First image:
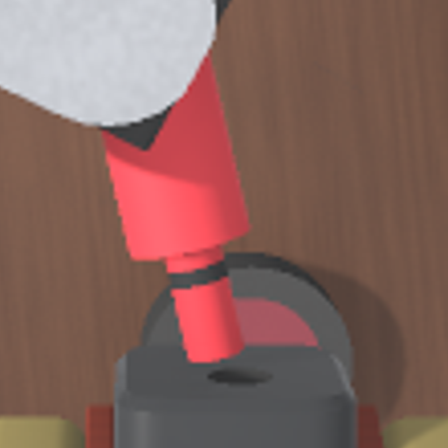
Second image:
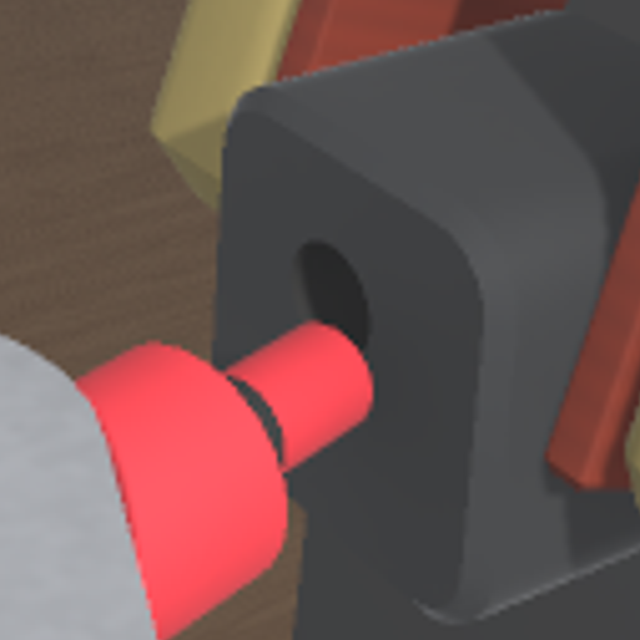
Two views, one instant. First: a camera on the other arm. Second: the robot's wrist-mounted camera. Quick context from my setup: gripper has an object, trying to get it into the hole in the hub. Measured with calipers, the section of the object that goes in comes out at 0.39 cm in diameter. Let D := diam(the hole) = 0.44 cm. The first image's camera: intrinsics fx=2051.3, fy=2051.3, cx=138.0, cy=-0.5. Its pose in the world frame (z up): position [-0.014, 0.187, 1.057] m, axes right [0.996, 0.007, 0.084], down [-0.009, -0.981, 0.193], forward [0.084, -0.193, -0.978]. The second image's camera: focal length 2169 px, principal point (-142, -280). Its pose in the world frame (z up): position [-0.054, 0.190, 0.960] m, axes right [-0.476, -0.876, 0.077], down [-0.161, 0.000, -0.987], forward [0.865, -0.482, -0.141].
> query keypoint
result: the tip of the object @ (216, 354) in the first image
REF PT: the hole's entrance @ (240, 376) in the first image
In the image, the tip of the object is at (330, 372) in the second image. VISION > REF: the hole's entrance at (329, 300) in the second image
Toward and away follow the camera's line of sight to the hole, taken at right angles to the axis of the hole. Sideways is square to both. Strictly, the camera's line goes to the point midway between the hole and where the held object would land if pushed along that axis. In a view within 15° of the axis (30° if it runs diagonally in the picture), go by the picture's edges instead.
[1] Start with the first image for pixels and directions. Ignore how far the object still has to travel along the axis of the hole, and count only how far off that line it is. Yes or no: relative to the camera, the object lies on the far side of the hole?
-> Yes
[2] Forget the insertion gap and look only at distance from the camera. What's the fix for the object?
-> Move it toward the camera.
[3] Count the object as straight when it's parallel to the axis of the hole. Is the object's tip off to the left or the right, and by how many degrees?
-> The right, 13.3°
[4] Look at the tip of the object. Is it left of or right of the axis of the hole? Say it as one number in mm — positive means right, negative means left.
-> -1.6
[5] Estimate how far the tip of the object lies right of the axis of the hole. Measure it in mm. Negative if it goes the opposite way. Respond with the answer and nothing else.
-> -1.6
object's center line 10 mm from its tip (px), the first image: (182, 209)
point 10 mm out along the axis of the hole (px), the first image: (240, 226)
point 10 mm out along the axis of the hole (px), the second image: (104, 374)
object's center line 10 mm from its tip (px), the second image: (146, 489)
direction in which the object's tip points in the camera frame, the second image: [0.75, -0.20, 0.63]
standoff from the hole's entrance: 1.1 mm
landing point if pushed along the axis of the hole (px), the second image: (353, 365)
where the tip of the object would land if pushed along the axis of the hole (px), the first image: (216, 369)
